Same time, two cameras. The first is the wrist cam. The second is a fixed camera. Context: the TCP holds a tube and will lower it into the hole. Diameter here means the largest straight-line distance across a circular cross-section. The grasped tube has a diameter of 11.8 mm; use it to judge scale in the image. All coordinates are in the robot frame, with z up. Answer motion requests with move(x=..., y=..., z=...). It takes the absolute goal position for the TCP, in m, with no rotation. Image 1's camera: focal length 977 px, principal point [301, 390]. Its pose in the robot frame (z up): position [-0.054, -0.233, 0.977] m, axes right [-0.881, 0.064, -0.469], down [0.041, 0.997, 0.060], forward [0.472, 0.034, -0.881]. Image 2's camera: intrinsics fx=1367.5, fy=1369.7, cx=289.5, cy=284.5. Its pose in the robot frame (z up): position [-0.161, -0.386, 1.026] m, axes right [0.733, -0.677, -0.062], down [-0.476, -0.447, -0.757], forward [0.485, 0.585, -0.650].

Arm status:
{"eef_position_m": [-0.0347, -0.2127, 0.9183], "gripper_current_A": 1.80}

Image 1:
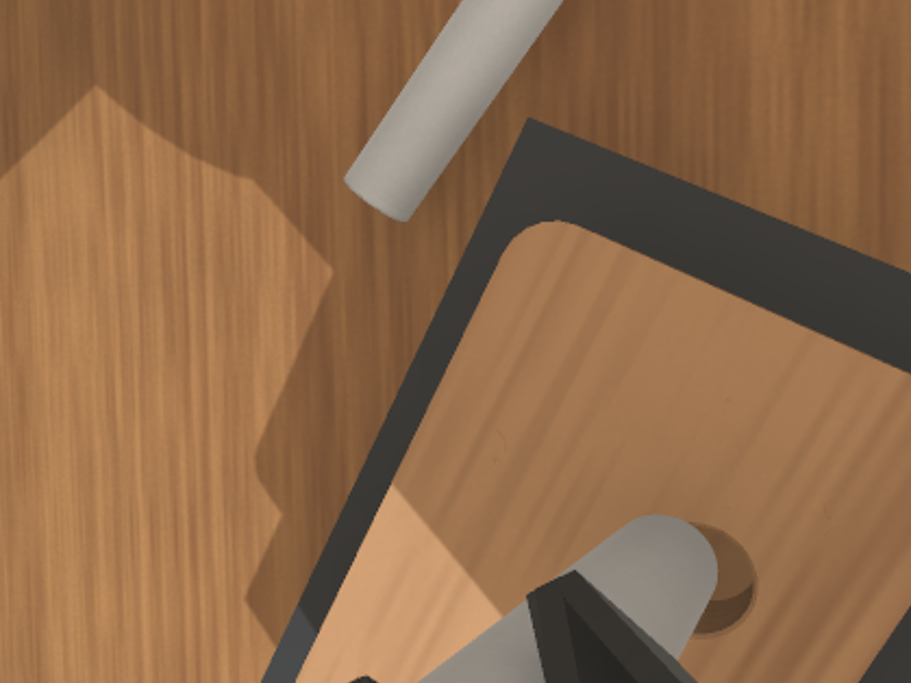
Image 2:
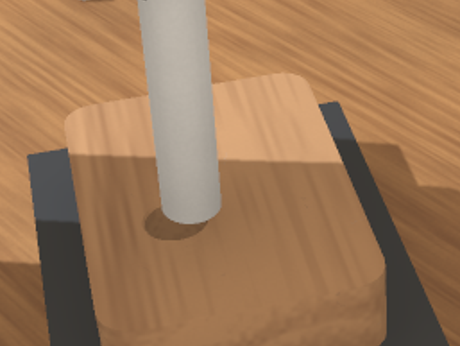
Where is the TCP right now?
[-0.0347, -0.2127, 0.9183]
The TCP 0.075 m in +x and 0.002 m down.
move(x=0.0403, y=-0.2127, z=0.9163)
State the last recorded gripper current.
1.80 A
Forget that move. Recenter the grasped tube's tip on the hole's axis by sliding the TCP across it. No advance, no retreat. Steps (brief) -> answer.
Now at [-0.0347, -0.2127, 0.9183]
Move by [-0.0029, 0.0020, 0.0000]
x: -0.0347 - 0.0029 = -0.0376
y: -0.2127 + 0.0020 = -0.2107
z: 0.9183 + 0.0000 = 0.9183
Answer: move(x=-0.0376, y=-0.2107, z=0.9183)
